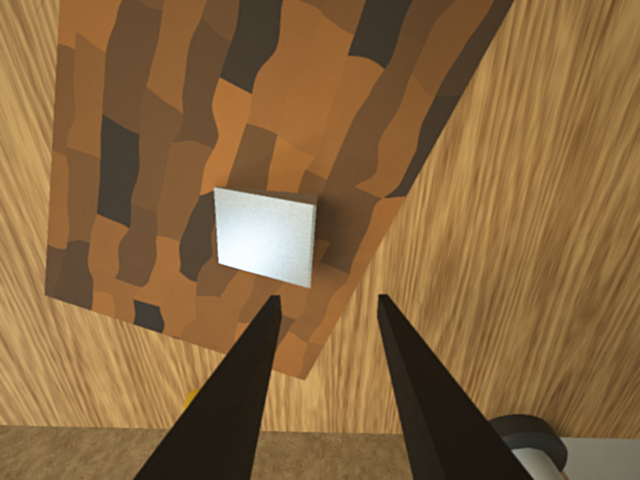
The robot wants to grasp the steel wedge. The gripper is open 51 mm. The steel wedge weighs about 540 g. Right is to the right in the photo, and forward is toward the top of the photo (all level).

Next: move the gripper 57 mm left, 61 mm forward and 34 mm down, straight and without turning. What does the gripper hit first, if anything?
Nothing

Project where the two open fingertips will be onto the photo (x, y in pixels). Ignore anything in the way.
[184, 177] and [274, 175]

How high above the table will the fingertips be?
37 mm

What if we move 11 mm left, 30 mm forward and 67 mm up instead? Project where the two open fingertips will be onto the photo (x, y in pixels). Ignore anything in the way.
[199, 359] and [385, 359]

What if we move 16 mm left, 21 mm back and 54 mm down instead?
[272, 285] and [341, 284]

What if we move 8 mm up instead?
[279, 314] and [379, 313]

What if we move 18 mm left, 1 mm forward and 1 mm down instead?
[248, 301] and [343, 301]
